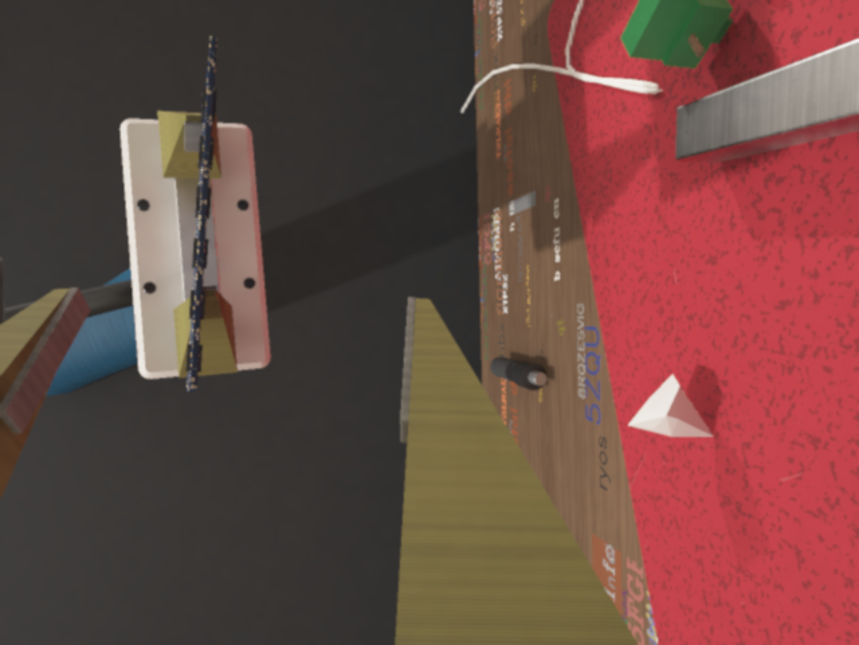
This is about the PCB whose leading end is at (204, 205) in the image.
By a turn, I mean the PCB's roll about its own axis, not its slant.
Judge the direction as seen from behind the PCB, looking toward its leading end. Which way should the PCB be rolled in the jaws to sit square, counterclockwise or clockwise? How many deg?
clockwise, 7°

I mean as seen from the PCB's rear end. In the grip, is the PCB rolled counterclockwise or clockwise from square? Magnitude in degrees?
counterclockwise, 7°
